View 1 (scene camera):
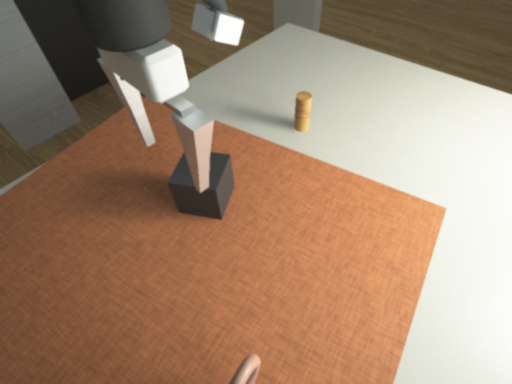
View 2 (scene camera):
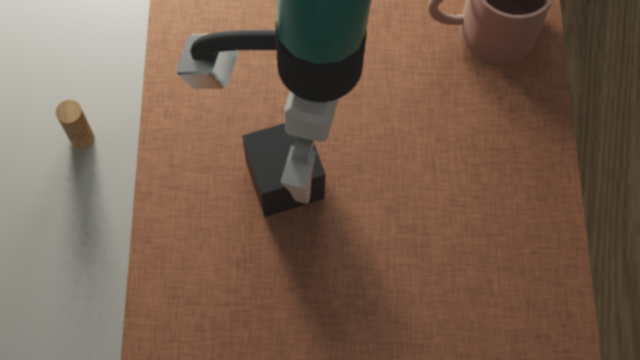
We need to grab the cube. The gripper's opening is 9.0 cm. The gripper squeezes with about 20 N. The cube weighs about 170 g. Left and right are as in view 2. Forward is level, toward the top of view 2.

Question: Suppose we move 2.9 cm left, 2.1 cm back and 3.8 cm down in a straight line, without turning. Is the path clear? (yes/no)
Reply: no
